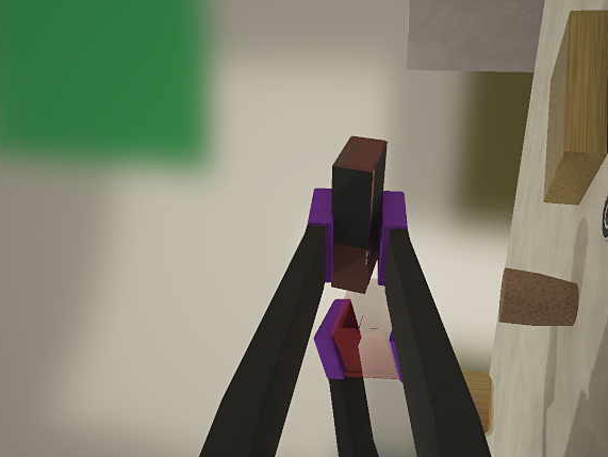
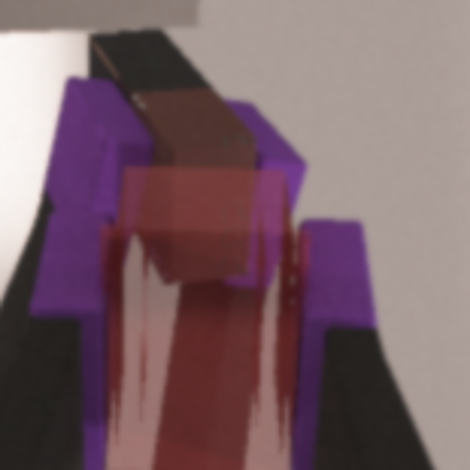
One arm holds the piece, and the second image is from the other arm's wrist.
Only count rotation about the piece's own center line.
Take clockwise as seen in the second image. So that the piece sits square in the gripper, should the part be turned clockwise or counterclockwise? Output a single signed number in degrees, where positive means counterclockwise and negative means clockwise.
-13
